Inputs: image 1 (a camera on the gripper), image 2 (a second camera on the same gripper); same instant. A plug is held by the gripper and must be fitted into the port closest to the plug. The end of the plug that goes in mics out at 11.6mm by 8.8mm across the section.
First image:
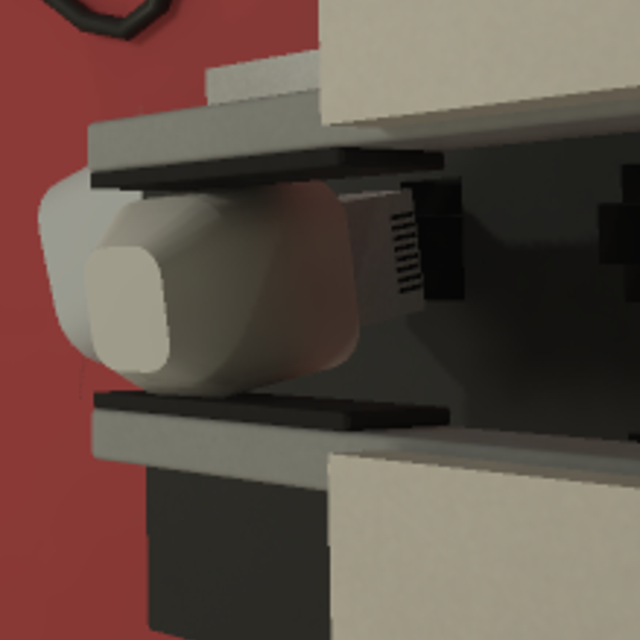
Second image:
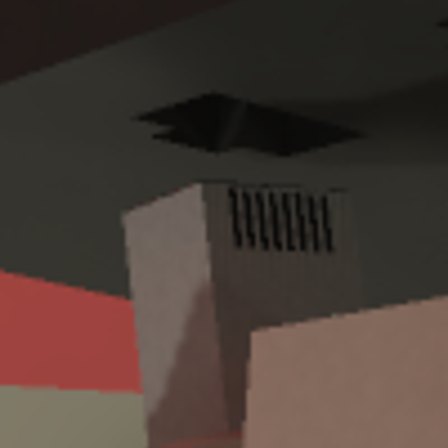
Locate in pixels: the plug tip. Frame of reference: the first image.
[388, 250]
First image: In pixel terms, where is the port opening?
[431, 240]
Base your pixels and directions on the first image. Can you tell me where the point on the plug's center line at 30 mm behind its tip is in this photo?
[180, 297]
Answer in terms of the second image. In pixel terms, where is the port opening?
[249, 126]
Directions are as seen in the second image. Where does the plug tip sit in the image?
[236, 199]
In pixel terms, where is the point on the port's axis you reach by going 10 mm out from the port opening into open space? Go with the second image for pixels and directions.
[237, 293]
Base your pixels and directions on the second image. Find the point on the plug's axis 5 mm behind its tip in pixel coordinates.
[245, 281]
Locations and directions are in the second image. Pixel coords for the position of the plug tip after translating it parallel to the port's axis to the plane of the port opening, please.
[241, 135]
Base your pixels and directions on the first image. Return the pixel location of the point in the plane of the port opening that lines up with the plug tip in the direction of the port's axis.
[416, 250]
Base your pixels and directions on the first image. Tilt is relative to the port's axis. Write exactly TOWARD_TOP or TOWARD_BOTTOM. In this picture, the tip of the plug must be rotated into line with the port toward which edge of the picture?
TOWARD_BOTTOM
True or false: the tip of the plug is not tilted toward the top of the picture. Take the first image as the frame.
False
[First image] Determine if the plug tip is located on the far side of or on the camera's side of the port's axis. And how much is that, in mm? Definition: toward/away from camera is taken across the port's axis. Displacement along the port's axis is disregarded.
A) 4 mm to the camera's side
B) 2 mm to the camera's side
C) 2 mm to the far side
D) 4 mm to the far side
C
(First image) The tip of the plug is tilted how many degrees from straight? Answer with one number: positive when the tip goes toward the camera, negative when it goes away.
-6°
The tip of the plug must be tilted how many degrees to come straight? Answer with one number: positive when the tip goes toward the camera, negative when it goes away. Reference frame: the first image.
+6°
